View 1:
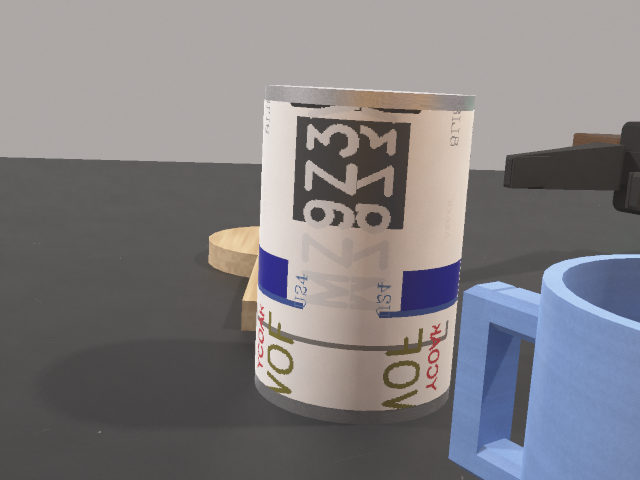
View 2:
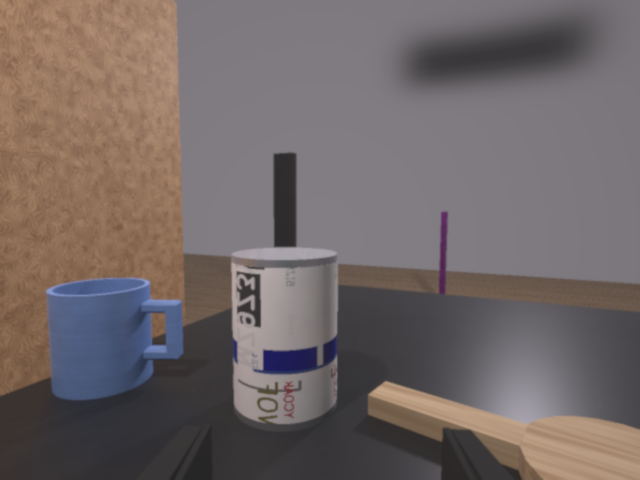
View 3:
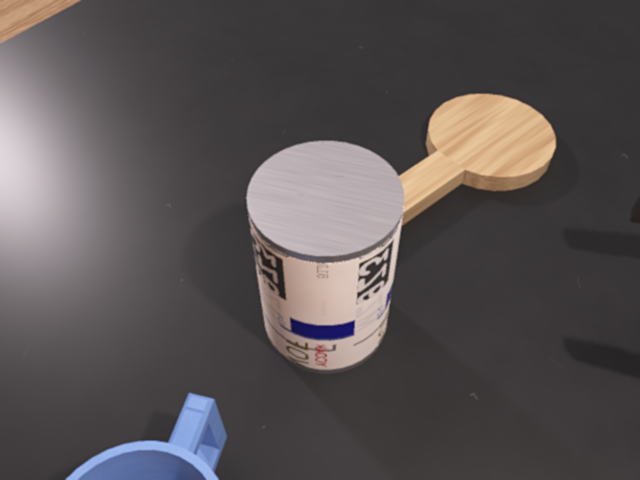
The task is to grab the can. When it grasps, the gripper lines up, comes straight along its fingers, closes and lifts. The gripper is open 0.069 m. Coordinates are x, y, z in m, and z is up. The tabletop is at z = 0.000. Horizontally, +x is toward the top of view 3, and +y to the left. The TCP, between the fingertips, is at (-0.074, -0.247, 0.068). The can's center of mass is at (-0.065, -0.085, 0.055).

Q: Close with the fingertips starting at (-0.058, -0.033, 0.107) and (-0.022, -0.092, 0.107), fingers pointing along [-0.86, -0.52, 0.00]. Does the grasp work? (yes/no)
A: no
